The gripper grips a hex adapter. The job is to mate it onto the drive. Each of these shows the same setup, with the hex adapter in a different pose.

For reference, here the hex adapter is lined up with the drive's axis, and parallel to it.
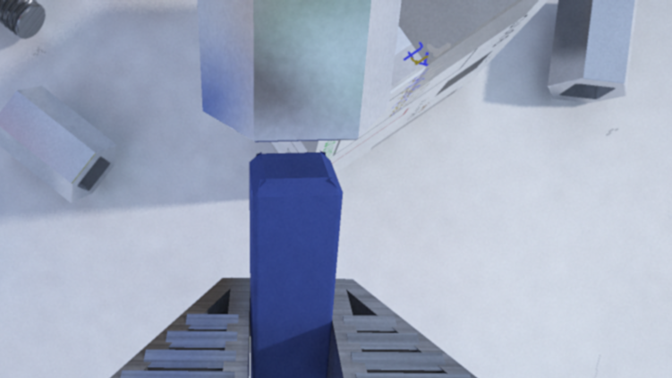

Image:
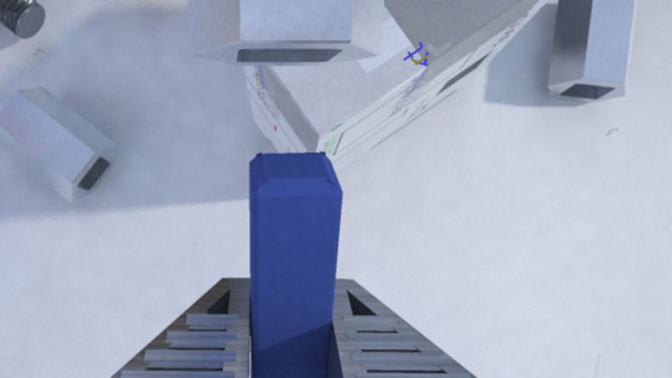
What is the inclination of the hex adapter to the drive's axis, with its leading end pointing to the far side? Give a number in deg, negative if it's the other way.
-21.7

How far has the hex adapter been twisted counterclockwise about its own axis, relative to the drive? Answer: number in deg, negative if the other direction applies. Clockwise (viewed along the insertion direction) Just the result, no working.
0.0

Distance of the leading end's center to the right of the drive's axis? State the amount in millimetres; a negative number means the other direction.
-1.6

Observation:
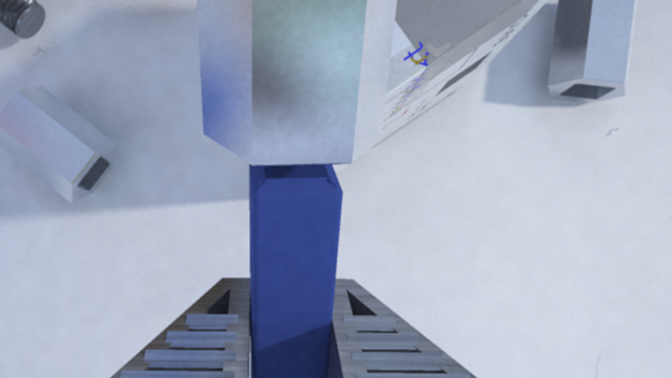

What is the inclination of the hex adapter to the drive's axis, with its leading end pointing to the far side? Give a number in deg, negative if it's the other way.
0.0

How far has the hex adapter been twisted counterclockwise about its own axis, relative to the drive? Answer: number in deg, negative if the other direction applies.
0.0

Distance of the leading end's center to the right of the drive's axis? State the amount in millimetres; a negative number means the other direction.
-0.3

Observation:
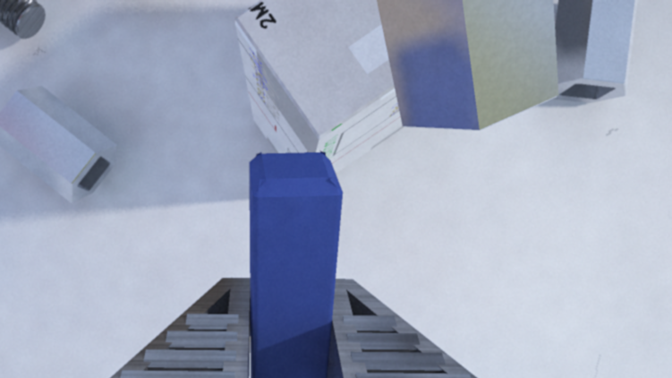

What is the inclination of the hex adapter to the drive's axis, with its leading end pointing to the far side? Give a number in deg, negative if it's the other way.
4.9

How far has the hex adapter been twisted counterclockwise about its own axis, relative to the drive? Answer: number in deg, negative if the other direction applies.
13.2

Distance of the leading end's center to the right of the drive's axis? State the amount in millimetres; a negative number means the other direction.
25.6

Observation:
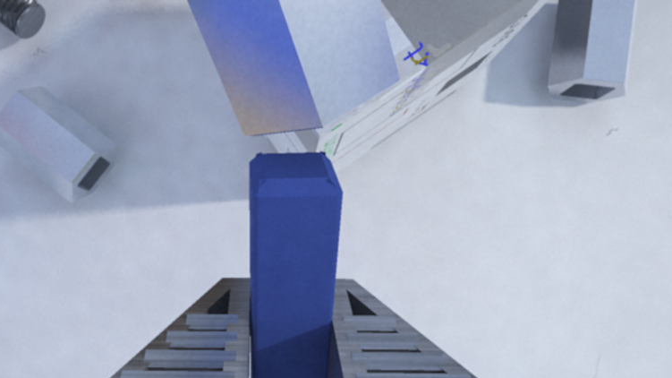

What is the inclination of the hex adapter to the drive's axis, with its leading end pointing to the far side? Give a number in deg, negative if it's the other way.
2.2

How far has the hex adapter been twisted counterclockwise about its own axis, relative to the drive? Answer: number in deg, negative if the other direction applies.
24.8

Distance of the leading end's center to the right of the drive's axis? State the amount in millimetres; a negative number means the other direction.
3.0

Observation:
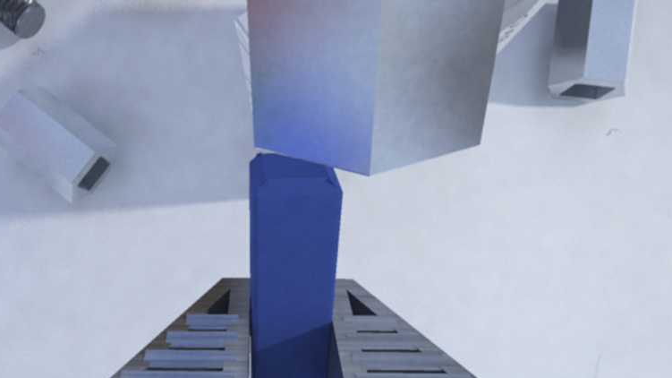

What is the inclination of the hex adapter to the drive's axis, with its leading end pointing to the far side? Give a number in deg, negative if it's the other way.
2.3

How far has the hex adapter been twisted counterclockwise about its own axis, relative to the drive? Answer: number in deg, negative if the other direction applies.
22.2

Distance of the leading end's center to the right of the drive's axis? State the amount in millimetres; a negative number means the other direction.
8.0

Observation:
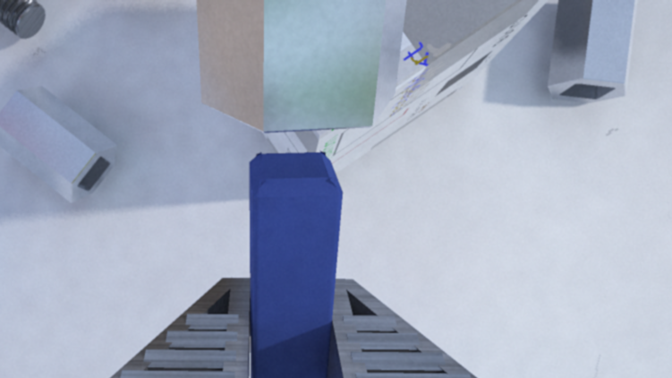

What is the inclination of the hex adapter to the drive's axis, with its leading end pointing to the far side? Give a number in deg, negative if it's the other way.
0.0

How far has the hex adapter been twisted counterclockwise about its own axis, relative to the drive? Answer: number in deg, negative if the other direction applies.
4.4

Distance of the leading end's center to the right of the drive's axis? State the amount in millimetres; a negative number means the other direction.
0.5

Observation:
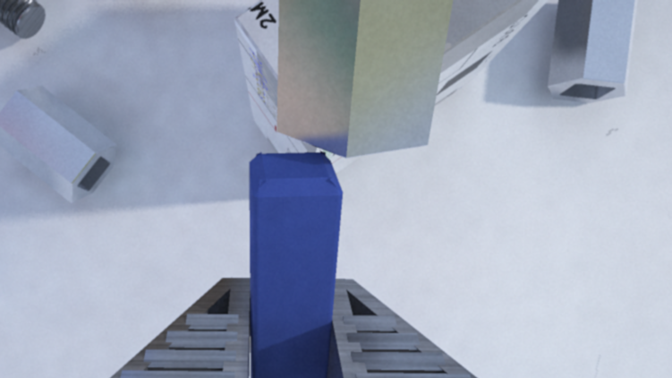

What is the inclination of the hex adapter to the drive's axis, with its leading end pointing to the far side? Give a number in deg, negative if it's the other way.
3.6

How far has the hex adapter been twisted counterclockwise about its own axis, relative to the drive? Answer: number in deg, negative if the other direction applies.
14.4

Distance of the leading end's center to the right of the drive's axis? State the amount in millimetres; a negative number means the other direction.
8.6
